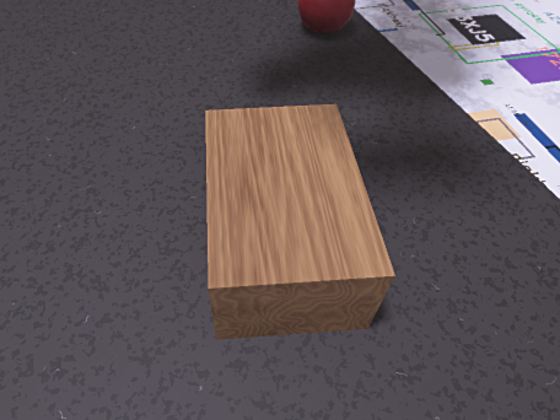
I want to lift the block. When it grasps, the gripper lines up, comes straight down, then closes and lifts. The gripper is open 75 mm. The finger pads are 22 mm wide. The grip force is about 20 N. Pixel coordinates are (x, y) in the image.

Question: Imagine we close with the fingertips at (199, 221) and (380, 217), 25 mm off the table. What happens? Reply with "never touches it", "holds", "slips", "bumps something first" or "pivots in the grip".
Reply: holds
